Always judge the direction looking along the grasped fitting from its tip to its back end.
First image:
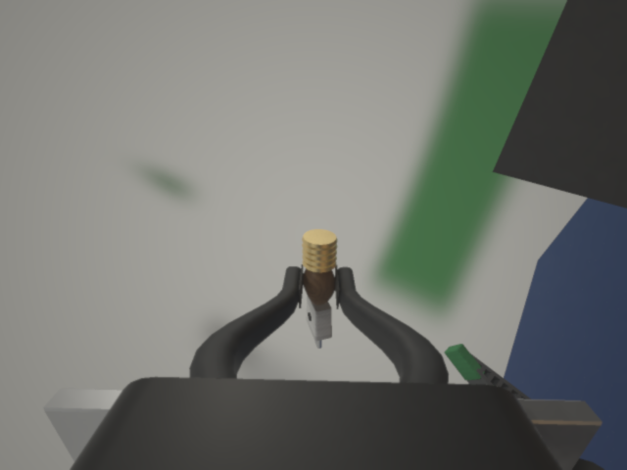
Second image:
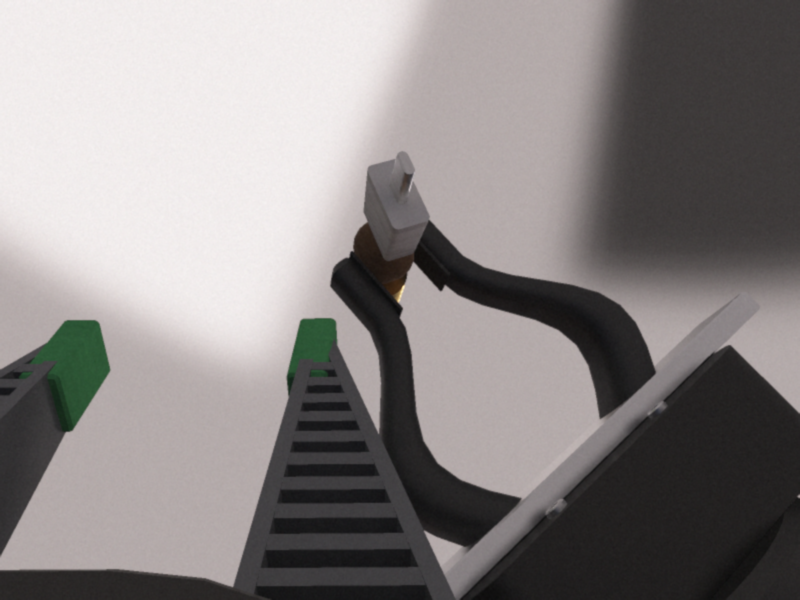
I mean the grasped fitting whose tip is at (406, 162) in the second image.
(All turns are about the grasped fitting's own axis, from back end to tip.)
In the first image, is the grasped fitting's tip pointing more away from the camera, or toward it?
away
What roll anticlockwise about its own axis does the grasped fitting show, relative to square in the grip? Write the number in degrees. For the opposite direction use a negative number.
-18
